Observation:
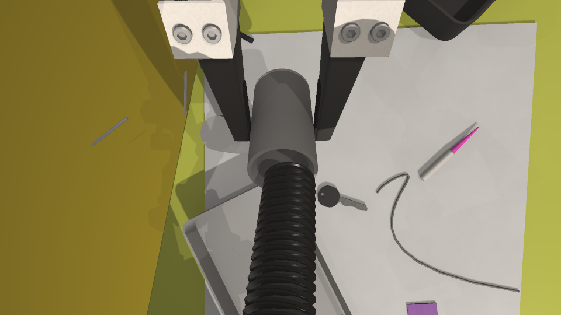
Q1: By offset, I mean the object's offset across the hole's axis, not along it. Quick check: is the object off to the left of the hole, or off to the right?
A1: It's off to the right.

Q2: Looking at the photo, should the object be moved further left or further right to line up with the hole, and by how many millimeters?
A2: Further left, 3 mm

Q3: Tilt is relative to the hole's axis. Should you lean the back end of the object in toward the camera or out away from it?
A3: away

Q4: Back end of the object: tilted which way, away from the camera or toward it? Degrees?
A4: Toward the camera, 4°

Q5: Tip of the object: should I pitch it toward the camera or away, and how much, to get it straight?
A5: Toward, 4°

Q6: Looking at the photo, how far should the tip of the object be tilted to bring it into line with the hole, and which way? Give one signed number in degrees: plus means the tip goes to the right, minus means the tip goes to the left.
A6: -5°

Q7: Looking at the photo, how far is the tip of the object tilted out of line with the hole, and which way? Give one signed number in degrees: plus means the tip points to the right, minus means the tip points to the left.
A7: 5°
